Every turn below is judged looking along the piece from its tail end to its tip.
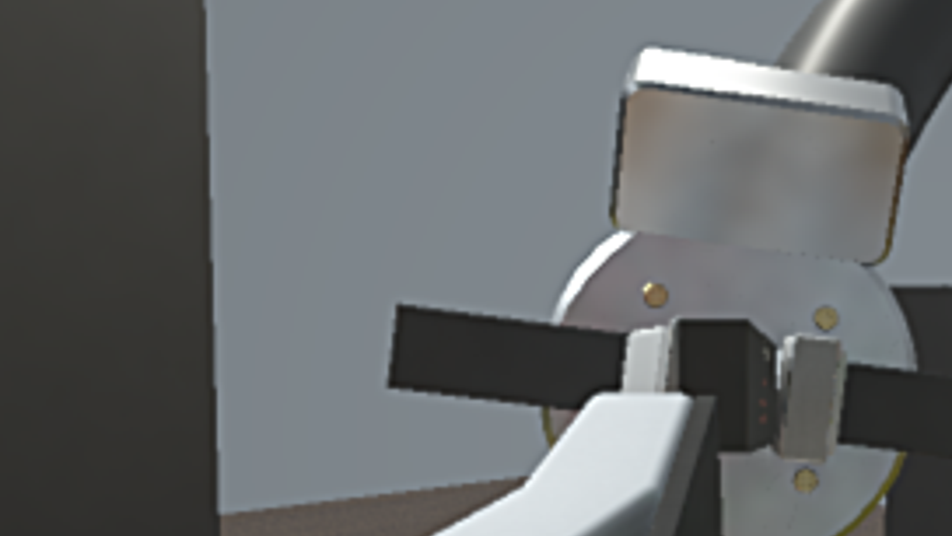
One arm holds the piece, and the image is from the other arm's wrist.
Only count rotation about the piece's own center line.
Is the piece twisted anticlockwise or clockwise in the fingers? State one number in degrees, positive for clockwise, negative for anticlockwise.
+7
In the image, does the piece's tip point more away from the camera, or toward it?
Toward
